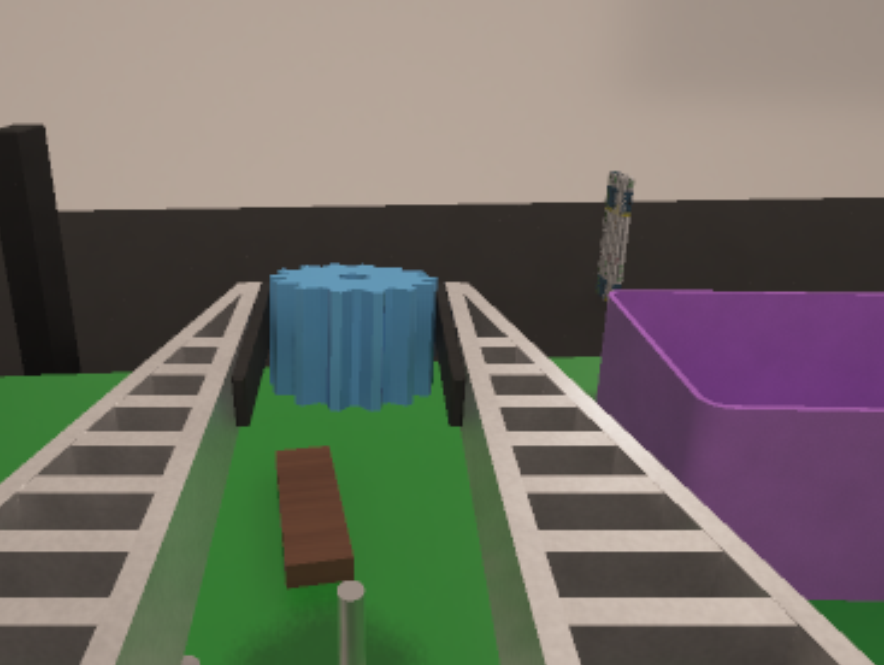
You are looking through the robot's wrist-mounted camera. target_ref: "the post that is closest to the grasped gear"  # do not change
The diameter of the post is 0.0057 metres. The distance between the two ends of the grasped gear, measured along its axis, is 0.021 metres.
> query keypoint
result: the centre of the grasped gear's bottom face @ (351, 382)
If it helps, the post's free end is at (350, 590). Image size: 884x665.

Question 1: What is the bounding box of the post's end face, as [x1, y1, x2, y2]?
[336, 580, 364, 600]
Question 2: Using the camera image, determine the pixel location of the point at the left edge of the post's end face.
(336, 590)
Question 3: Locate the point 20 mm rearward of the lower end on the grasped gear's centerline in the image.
(353, 282)
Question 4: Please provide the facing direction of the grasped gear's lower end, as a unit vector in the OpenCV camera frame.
[-0.03, 0.99, 0.17]
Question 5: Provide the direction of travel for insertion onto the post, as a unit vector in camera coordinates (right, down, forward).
[0.00, 0.95, 0.32]
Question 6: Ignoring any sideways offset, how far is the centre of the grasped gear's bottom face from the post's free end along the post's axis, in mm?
43.2 mm
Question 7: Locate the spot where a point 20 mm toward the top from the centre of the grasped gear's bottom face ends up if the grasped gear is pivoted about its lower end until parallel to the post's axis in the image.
(350, 286)
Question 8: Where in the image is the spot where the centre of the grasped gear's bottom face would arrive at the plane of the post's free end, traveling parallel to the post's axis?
(353, 561)
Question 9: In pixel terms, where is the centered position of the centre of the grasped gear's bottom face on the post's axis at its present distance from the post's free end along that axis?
(348, 403)
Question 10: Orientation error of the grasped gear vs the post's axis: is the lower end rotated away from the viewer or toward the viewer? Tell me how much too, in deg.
Toward, 8.7°
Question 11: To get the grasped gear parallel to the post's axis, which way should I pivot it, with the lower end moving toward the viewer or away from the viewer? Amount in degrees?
Away, 8.7°
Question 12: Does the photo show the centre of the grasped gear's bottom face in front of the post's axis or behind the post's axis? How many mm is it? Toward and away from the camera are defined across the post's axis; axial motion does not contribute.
Behind, 8.4 mm
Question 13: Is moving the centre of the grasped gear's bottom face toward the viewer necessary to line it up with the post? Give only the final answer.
Yes
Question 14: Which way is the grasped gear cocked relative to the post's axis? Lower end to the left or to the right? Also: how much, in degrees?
Left, 1.7°
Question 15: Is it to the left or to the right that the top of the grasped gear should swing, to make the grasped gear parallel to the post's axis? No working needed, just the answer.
Left
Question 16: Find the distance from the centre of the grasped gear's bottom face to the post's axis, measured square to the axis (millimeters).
8.4 mm
